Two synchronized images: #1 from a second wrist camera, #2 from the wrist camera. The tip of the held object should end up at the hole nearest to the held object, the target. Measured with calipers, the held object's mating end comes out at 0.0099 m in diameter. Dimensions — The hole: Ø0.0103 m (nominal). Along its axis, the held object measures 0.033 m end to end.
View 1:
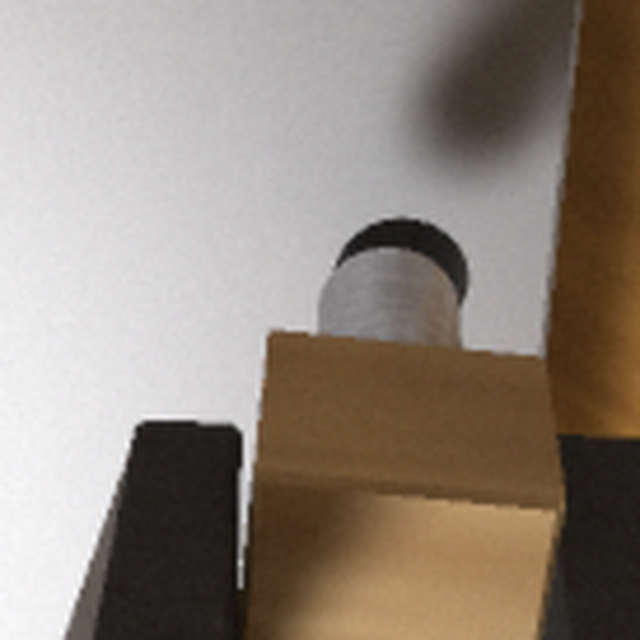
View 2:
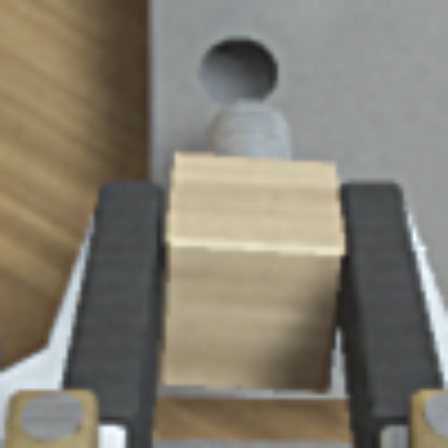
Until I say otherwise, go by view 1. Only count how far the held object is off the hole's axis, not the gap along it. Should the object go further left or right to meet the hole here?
right
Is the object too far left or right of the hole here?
left
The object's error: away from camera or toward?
Toward the camera.
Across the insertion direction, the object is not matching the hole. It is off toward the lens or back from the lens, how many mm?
Toward the lens, 3.2 mm.
